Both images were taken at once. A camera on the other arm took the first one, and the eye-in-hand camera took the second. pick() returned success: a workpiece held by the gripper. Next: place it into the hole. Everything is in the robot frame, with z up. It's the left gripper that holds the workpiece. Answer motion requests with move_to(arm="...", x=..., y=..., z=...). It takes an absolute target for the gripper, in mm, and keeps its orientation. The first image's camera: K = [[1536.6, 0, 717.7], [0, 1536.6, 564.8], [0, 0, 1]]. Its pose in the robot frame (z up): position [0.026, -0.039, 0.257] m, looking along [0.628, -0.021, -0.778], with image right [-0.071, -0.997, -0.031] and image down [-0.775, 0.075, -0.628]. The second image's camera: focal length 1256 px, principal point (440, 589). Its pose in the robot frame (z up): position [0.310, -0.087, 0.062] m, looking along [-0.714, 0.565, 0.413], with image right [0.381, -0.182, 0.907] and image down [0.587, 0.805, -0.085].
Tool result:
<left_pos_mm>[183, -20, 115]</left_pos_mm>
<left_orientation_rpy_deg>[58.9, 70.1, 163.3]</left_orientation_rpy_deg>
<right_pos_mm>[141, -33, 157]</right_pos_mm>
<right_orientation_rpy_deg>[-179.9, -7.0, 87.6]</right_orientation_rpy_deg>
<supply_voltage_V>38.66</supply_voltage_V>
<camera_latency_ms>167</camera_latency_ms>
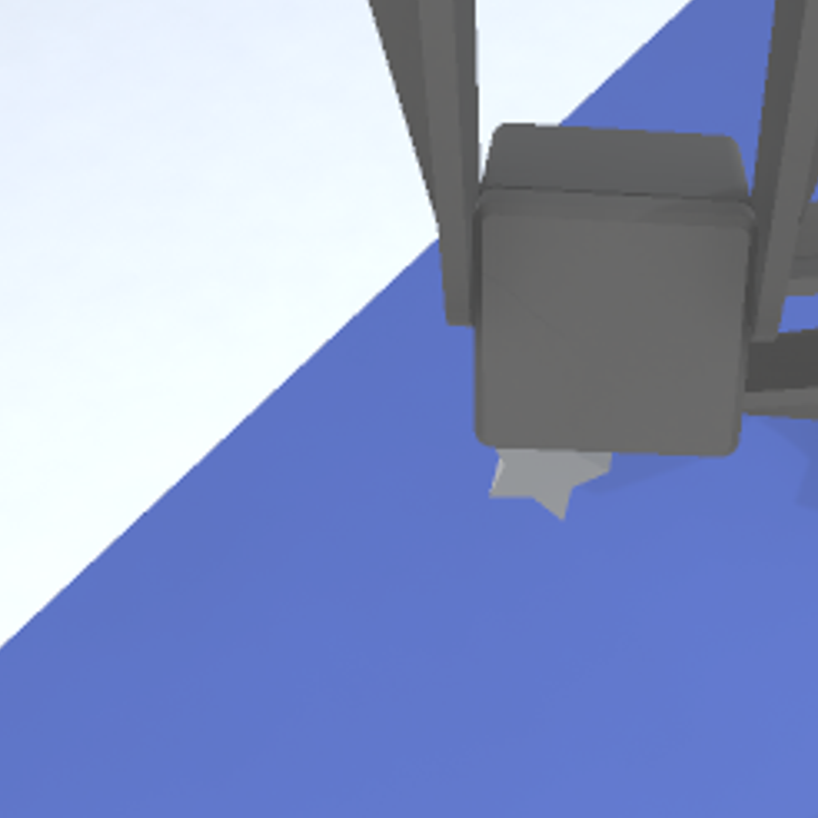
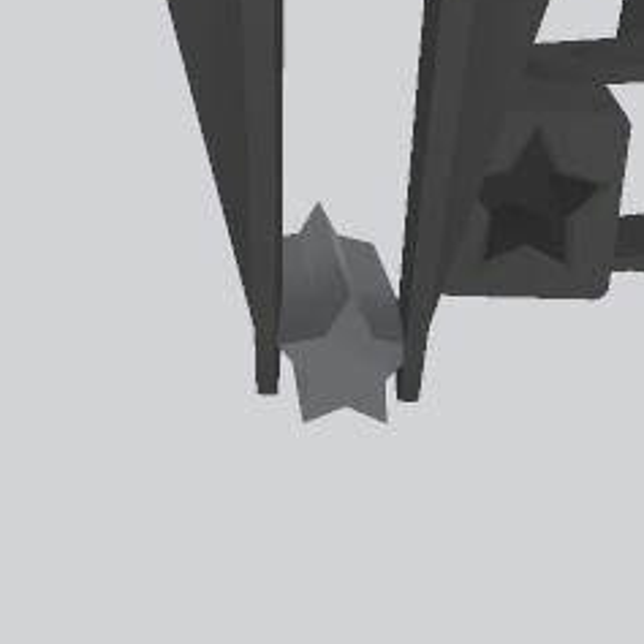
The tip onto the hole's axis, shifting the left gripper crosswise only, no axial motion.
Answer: move_to(arm="left", x=192, y=-31, z=142)
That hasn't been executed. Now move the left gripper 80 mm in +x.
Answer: move_to(arm="left", x=263, y=-20, z=115)
